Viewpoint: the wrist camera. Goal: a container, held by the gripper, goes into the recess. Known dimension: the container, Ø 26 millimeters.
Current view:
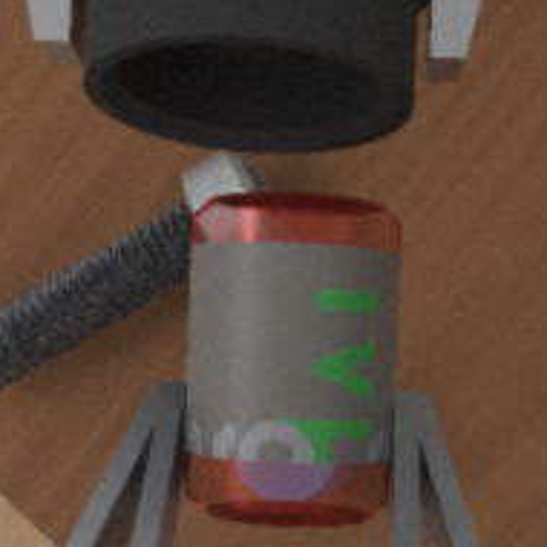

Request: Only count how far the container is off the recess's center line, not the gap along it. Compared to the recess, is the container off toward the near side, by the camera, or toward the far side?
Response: Toward the far side, 3 mm.
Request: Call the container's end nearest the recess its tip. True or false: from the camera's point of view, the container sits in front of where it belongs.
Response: False
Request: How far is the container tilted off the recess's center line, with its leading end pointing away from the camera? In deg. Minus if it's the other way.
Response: -8
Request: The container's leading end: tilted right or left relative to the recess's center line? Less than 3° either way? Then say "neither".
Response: neither
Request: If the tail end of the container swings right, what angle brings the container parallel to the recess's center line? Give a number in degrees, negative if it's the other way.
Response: 0
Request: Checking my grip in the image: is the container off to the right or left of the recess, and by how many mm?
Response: Right, 7 mm
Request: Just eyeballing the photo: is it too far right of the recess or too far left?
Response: It's too far right.
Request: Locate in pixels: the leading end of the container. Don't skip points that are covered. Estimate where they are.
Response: (299, 204)
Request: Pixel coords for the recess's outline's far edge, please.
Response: (250, 144)
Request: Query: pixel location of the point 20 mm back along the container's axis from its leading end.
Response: (292, 366)
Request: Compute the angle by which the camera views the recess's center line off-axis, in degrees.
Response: 70
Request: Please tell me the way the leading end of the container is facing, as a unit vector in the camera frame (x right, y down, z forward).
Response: [0.05, -0.99, -0.10]
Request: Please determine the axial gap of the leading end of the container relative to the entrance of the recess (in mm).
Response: 11
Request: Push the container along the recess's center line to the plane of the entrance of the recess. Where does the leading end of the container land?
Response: (303, 115)
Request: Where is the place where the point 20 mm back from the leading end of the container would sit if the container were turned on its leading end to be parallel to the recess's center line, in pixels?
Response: (291, 364)
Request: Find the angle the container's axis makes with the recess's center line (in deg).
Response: 8
